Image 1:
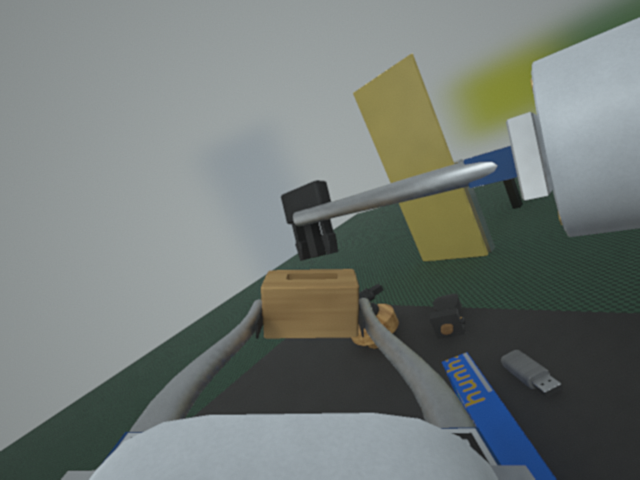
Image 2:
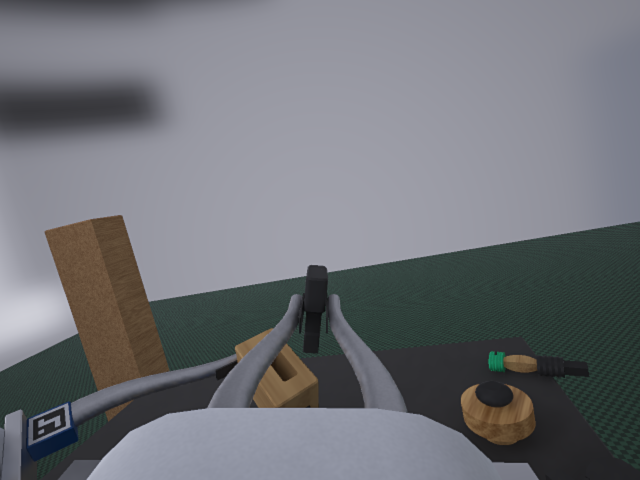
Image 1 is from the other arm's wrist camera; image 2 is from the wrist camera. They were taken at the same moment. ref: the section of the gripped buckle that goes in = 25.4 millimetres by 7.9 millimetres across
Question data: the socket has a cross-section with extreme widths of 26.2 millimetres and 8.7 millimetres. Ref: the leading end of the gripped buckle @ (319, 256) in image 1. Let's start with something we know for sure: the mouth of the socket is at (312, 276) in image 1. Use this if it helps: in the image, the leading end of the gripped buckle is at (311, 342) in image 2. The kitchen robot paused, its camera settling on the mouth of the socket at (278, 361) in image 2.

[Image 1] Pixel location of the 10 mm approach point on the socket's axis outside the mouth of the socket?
(311, 257)
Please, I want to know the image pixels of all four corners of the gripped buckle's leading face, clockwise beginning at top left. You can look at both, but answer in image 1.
(299, 261), (308, 258), (339, 251), (330, 254)
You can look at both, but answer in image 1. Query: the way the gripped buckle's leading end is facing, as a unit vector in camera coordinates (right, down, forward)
[0.23, 0.97, -0.04]
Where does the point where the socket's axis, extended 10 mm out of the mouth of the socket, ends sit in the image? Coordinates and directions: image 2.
(276, 347)
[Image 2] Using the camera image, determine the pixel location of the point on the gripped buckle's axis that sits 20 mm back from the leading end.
(314, 307)
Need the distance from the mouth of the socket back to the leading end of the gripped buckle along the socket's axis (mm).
4.4
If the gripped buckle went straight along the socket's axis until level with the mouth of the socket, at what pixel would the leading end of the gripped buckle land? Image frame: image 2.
(311, 348)
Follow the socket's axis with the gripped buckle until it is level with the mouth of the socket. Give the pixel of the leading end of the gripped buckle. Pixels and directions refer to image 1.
(319, 264)
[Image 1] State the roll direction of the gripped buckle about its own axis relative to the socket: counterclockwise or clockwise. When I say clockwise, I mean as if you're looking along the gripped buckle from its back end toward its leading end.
Clockwise
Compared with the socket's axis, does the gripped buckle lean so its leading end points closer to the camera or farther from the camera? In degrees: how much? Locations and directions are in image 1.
17.4° closer
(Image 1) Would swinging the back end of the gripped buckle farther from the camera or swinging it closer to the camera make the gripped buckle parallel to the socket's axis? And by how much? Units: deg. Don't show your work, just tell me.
17.4° closer
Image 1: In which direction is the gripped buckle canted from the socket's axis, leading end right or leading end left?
Right
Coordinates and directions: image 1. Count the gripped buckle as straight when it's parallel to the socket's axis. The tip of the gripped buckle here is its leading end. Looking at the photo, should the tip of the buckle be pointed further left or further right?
It should be pointed further left.
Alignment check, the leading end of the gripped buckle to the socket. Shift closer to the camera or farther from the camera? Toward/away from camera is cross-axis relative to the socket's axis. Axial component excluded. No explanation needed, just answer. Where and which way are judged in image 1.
Closer
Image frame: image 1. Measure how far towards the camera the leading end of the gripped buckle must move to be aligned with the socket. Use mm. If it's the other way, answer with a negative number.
18.7
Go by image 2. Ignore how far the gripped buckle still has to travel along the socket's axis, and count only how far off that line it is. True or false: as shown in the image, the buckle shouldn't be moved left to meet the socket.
False
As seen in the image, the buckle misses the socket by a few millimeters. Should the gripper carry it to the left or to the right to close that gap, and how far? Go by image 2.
To the left, 18.0 mm
